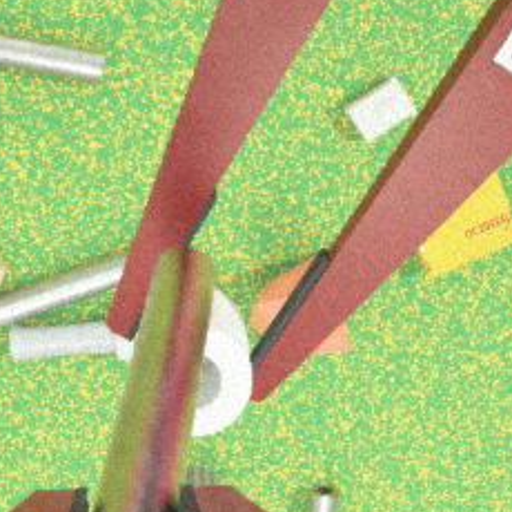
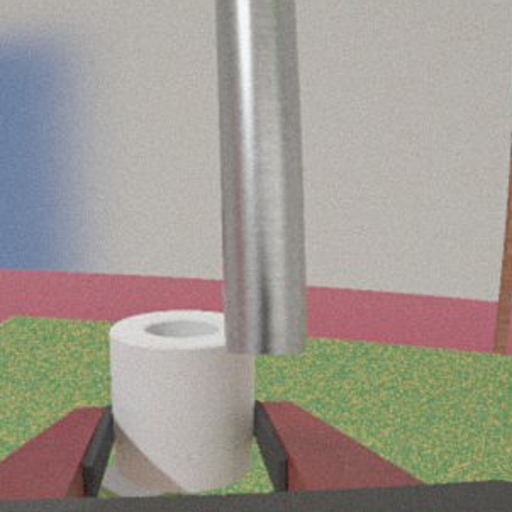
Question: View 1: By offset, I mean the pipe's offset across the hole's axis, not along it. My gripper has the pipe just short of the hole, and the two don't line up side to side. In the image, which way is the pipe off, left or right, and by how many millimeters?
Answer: Left, 1 mm
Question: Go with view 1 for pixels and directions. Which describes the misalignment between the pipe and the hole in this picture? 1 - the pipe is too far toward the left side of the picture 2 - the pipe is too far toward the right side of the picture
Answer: 1
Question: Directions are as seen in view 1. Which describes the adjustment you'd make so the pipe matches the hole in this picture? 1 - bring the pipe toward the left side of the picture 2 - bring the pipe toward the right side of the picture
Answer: 2
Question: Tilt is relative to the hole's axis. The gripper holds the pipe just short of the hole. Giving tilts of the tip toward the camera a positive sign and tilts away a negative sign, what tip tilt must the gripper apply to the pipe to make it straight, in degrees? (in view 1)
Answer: -11°
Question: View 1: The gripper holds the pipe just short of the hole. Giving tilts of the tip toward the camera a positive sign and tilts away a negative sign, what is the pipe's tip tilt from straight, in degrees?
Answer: +11°
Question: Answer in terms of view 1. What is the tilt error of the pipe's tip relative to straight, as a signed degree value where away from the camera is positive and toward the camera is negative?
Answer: -11°
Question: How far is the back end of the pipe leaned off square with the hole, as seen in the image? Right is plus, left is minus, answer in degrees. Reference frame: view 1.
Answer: -5°
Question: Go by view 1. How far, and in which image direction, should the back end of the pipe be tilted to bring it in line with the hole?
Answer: 5° to the right
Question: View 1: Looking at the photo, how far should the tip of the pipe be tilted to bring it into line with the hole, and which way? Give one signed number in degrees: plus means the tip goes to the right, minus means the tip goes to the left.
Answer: -5°
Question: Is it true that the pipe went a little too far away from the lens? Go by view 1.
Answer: No
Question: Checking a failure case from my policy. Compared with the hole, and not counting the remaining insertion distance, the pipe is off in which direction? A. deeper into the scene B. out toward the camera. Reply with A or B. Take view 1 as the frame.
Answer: B
